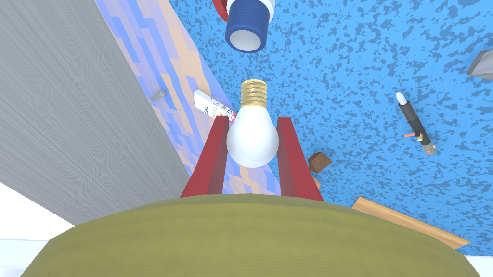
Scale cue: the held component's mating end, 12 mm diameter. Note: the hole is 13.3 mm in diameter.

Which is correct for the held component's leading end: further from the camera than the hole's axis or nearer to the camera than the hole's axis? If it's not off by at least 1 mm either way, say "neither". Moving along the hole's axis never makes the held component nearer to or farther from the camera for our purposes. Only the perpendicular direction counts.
Further

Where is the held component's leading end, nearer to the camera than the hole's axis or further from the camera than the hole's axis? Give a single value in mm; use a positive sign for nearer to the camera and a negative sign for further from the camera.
-7

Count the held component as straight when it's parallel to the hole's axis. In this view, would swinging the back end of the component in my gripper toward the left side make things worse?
No

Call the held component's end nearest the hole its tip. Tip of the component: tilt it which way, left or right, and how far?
6° to the right
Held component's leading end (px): (254,84)
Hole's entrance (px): (245,41)
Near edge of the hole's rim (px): (246,30)
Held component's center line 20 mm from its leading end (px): (252,128)
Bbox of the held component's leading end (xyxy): [241, 78, 266, 89]
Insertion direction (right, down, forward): [0.14, -0.97, 0.18]
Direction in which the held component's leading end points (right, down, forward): [0.03, -0.99, 0.17]
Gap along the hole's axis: 15 mm
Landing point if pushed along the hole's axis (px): (258,53)
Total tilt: 6°
